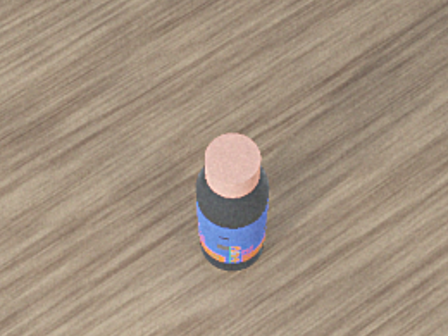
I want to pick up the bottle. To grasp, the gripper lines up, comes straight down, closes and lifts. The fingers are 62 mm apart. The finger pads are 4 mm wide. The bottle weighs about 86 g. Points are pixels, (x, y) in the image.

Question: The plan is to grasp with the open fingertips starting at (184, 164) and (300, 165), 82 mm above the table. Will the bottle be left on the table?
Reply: Yes
